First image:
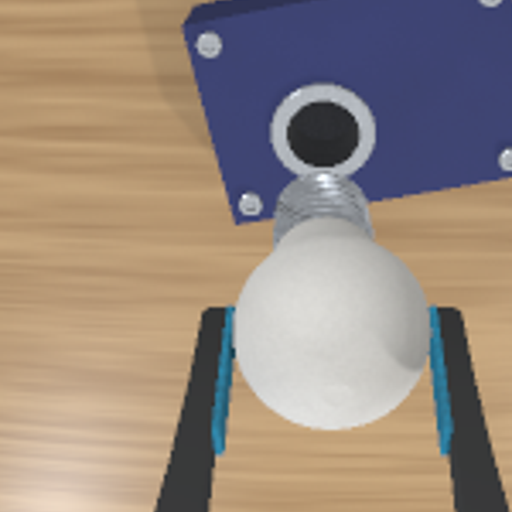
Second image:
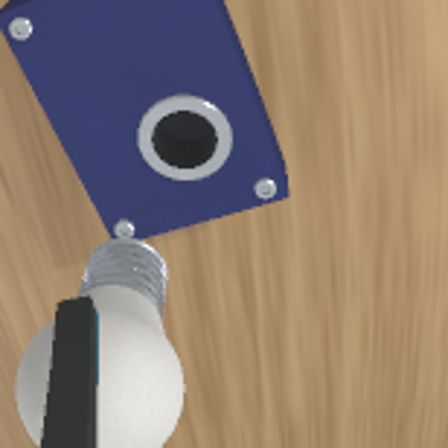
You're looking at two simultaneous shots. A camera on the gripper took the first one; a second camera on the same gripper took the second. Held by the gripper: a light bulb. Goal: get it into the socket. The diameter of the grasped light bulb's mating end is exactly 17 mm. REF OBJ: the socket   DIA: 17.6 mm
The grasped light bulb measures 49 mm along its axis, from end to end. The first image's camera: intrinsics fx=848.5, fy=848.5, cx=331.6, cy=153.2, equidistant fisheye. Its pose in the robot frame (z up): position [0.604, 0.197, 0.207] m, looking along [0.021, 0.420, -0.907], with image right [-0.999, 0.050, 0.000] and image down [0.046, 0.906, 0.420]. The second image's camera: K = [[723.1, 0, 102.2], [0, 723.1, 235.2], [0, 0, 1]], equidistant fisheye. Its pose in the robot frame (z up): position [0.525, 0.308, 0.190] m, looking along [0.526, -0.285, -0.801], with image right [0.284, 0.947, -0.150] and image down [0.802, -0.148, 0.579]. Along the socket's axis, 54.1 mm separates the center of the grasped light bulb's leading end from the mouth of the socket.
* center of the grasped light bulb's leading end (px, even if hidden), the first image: (320, 212)
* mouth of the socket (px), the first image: (323, 134)
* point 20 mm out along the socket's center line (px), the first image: (322, 171)
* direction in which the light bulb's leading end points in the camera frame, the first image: [-0.06, -0.42, 0.90]
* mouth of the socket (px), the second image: (184, 140)
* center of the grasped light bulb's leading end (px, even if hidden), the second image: (127, 269)
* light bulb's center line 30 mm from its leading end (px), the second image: (104, 369)
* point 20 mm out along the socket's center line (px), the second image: (180, 179)
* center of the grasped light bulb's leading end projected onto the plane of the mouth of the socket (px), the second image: (152, 144)
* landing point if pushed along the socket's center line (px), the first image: (323, 101)
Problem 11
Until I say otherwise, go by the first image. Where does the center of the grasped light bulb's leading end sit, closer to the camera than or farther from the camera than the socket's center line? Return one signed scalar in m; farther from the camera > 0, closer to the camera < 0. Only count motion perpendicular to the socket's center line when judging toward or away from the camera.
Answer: -0.009
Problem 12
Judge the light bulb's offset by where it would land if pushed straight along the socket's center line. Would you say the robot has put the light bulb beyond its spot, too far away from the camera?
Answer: No
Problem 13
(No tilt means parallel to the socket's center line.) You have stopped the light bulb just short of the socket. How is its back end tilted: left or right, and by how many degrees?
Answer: Right, 3°
